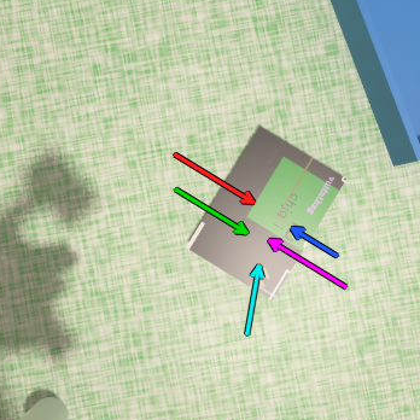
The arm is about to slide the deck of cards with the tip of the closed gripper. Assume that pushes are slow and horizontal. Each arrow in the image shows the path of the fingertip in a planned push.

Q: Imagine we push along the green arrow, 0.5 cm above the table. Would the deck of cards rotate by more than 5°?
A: Yes
